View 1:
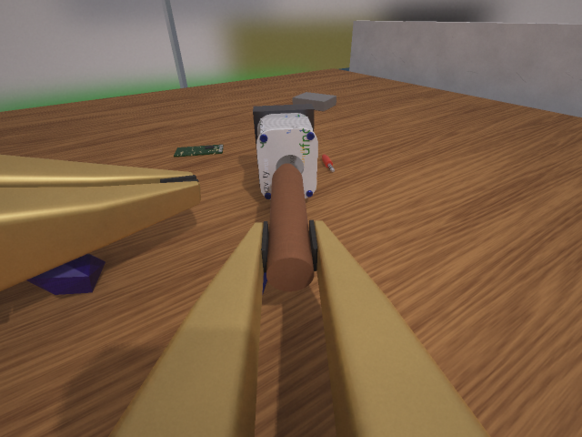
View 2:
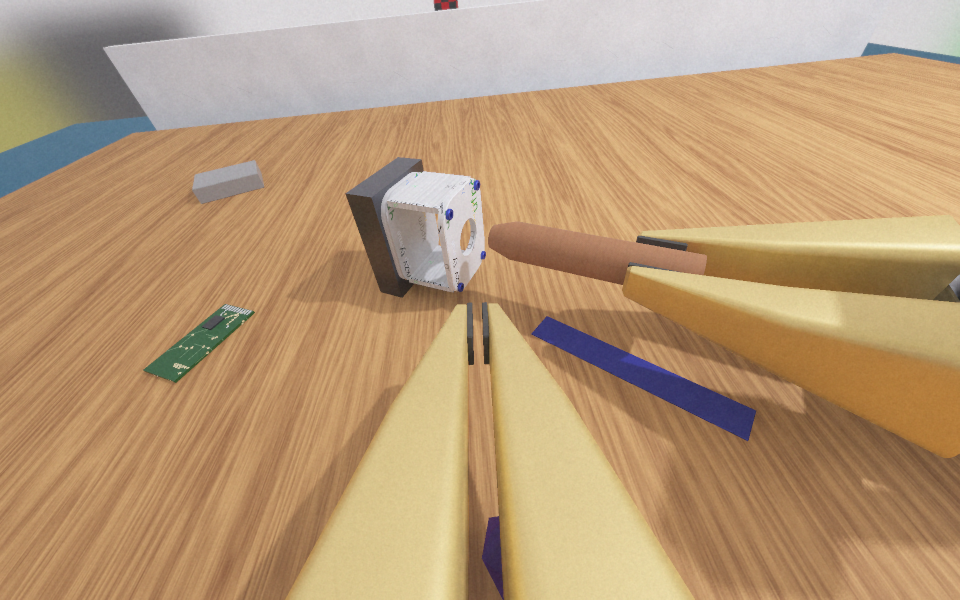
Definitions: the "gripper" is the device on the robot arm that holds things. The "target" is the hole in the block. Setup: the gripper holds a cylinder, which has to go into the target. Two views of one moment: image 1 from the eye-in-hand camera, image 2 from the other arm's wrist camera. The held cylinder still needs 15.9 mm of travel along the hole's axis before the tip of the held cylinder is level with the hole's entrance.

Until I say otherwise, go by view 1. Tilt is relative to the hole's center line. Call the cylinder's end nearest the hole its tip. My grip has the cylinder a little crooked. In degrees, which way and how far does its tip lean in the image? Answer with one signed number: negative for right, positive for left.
-3°
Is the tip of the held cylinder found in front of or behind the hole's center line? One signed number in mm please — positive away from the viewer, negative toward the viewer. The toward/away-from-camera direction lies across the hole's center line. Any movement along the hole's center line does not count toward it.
-5.4
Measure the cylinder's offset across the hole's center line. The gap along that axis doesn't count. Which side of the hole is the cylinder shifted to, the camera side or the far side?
The camera side, 5.4 mm.
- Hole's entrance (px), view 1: (289, 168)
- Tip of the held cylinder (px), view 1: (287, 171)
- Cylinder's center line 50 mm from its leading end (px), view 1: (288, 214)
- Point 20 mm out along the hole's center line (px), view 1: (292, 181)
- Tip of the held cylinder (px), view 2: (493, 236)
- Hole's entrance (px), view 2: (468, 237)
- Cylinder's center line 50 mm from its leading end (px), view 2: (591, 256)
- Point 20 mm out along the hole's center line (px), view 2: (502, 243)
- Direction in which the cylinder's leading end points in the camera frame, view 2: [-0.89, -0.25, 0.38]
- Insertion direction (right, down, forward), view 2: [-0.91, -0.22, 0.35]
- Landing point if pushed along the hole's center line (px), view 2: (465, 231)
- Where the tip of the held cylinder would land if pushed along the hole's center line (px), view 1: (285, 161)
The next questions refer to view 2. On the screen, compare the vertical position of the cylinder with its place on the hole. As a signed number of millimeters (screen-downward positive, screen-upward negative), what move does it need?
+2.4 mm
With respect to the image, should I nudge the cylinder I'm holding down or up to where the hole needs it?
down
